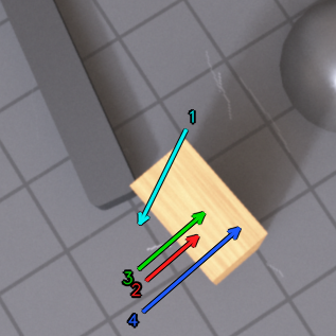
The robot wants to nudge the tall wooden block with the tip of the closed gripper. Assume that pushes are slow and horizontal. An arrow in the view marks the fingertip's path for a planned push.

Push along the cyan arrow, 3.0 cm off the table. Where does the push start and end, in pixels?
From [185, 130] to [140, 223]

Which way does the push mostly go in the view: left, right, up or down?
down

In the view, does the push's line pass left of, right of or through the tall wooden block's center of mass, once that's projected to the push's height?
Left of it

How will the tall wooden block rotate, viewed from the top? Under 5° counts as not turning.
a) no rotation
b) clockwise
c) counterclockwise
c
